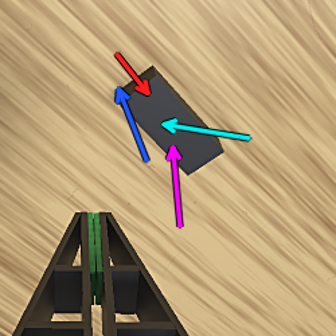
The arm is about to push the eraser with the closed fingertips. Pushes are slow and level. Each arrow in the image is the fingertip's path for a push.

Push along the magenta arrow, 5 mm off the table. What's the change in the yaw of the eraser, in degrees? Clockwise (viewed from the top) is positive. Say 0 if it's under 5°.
-6
